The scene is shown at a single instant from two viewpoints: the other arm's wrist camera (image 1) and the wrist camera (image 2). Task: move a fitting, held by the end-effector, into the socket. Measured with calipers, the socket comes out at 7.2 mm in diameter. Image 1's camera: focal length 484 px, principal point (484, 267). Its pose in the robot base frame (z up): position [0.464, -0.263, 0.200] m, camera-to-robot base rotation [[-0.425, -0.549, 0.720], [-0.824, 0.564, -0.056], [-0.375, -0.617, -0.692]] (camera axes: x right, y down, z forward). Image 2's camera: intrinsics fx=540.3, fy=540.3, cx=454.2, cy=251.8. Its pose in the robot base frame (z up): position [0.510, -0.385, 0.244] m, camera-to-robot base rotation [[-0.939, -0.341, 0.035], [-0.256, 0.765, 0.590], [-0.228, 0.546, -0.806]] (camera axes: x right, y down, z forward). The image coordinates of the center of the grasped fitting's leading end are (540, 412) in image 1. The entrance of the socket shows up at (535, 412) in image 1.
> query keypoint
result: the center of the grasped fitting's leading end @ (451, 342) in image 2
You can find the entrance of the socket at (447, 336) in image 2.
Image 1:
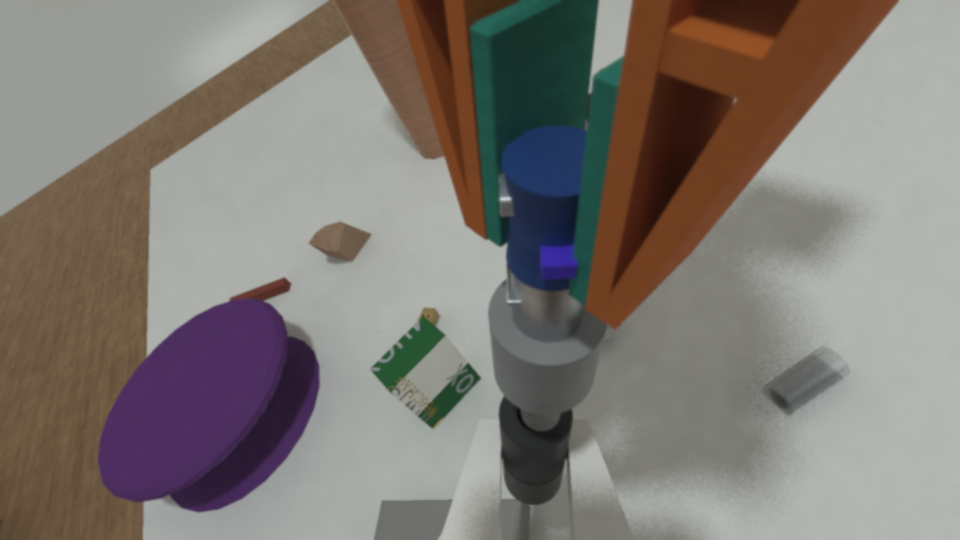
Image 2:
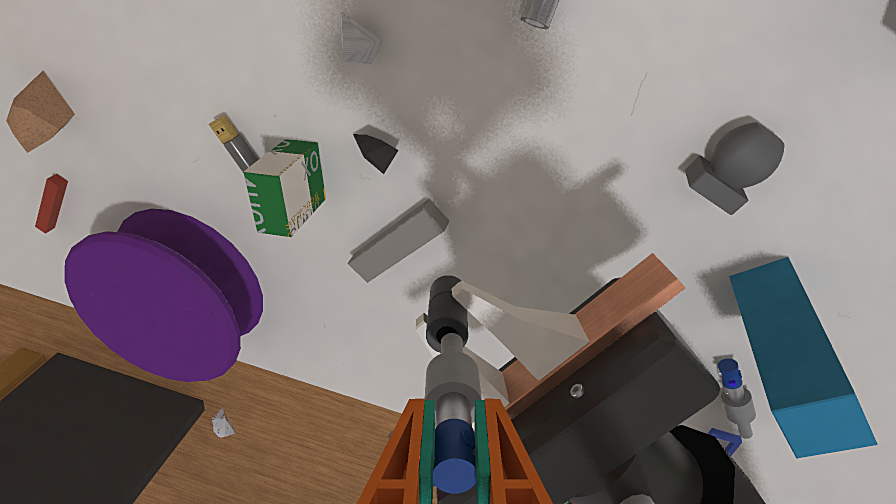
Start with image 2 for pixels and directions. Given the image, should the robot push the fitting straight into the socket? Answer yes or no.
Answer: No. Move the fitting 1.6 mm left. Then push it straight in.
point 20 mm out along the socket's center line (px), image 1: (538, 356)
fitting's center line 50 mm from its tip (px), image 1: (554, 209)
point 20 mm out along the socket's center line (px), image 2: (446, 370)
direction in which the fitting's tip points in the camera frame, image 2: [-0.02, -0.37, 0.93]
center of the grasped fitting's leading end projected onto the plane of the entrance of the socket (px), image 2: (451, 337)
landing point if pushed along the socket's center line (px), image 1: (540, 419)

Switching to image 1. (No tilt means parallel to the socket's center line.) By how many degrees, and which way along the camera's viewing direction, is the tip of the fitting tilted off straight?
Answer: 2° away from the camera

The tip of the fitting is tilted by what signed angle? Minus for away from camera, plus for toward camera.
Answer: -2°
